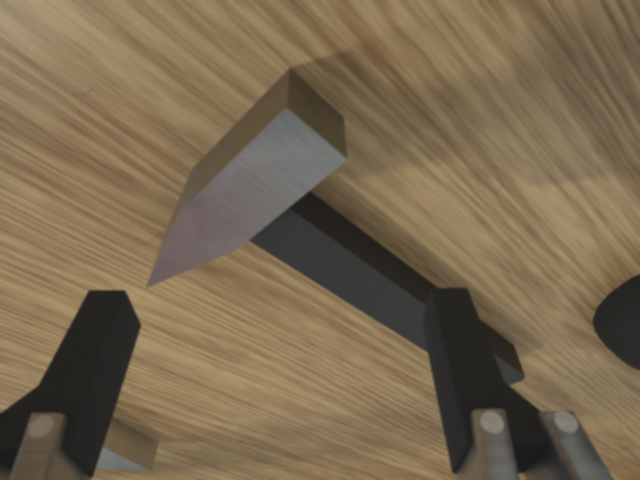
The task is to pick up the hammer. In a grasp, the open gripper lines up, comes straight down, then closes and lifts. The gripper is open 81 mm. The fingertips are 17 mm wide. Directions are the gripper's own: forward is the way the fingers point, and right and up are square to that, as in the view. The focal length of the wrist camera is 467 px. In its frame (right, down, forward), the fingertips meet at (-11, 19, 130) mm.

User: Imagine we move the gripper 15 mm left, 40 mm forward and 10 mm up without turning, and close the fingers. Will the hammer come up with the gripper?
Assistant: Yes

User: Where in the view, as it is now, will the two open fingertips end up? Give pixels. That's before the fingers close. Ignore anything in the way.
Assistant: (113, 189) and (364, 188)

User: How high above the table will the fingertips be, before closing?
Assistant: 12 mm
